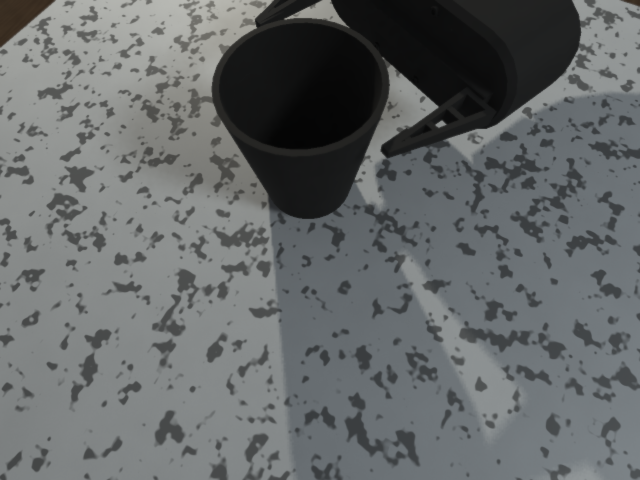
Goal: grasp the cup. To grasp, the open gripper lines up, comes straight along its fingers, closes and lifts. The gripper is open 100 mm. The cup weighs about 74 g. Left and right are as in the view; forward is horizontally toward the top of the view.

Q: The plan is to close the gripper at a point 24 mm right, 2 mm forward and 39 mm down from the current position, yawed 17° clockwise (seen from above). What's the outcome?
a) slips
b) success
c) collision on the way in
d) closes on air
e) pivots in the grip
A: a
